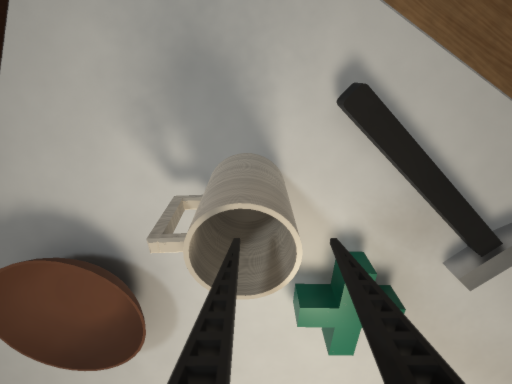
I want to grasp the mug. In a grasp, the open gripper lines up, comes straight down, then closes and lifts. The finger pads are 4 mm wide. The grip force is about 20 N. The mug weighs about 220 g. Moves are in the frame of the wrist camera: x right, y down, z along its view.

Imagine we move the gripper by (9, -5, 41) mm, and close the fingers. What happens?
It's held firmly, and lifts cleanly.

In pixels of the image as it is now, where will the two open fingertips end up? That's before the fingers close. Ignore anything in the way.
(254, 224) and (326, 224)

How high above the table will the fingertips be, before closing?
52 mm

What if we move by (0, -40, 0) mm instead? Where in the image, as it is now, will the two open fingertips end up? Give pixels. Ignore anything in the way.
(240, 178) and (330, 178)

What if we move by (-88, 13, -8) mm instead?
(96, 265) and (191, 264)

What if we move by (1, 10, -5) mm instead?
(241, 258) and (334, 258)

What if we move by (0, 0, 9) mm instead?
(241, 238) and (326, 238)

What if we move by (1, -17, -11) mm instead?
(241, 215) and (337, 215)

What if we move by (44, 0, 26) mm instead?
(301, 234) and (378, 234)

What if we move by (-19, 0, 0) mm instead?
(211, 240) and (300, 240)
